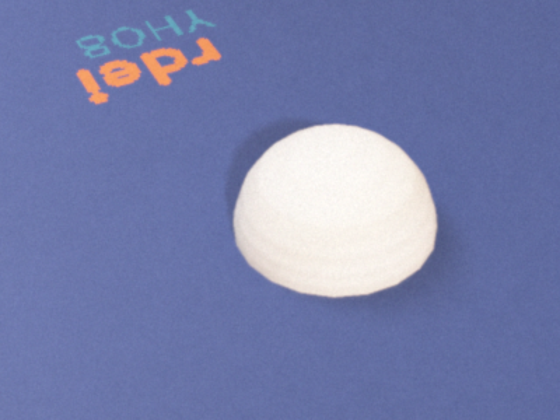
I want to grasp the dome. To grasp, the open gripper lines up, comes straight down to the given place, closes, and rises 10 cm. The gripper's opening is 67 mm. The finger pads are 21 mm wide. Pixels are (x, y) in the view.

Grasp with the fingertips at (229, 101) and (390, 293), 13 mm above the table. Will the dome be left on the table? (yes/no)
yes
